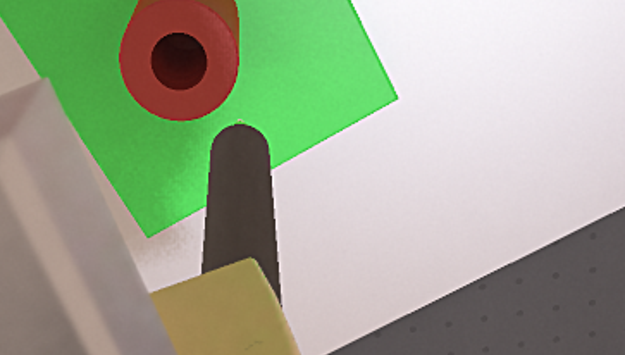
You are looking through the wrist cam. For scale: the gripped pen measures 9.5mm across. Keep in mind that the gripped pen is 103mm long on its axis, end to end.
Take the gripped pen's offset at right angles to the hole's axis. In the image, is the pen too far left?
No

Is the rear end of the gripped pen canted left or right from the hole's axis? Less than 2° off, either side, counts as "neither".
neither

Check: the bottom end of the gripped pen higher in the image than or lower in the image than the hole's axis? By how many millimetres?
Lower, 8.5 mm

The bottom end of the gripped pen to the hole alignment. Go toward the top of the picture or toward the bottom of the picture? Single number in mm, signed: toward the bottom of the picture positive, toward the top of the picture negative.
-8.5

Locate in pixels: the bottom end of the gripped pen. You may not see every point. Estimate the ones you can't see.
(239, 121)

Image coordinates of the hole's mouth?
(179, 61)

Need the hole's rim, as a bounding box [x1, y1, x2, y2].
[150, 32, 207, 90]

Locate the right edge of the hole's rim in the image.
(207, 61)

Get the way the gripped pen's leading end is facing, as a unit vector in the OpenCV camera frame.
[0.00, -0.52, 0.85]

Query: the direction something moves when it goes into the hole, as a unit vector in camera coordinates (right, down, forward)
[0.00, -0.52, 0.85]

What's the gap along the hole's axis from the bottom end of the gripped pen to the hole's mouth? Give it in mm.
Hard to tell when looking along the axis: roughly 2 to 22 mm. A look from the side would settle it.

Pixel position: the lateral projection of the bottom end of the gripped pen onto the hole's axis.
(176, 71)

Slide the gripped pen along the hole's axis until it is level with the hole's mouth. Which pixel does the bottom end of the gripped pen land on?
(239, 110)
